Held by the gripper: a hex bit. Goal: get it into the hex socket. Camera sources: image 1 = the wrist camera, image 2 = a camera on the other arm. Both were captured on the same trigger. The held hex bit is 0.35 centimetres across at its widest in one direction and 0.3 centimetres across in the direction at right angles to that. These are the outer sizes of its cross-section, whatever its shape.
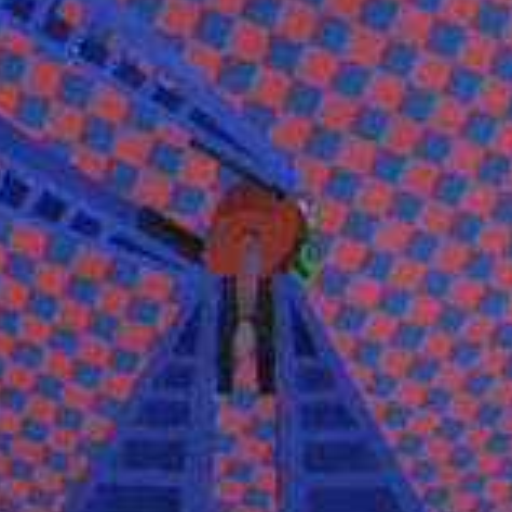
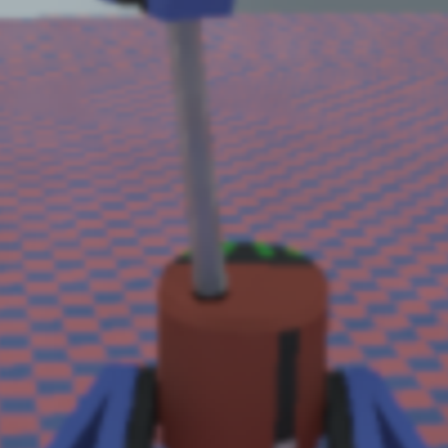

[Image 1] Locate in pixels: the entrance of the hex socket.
(249, 239)

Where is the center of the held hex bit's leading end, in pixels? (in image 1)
(249, 240)

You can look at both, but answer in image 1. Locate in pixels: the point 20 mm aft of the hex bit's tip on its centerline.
(247, 278)

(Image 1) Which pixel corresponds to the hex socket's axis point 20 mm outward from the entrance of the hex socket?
(241, 285)

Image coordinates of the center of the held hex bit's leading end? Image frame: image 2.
(210, 290)

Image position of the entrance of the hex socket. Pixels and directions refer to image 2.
(210, 293)

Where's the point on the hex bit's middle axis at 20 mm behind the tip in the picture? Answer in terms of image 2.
(193, 118)

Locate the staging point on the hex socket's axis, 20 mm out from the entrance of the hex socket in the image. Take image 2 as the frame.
(211, 121)

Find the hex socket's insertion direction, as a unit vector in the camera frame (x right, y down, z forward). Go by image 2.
[-0.01, 0.94, 0.34]

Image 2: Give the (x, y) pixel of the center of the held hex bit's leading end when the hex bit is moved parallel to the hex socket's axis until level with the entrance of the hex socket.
(210, 292)

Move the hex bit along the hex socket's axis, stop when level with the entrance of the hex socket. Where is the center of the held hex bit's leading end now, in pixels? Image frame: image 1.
(249, 239)

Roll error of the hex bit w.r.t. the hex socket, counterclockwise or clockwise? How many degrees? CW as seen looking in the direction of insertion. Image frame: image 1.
Hard to tell from this view: somewhere between 23° clockwise and 19° counterclockwise. I'd look again from closer, or from another side.

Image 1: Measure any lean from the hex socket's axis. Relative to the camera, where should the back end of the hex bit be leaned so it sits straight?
Away from the camera

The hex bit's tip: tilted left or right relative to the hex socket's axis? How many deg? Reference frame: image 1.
2° left

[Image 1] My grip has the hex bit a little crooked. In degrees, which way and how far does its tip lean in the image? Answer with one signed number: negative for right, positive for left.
2°
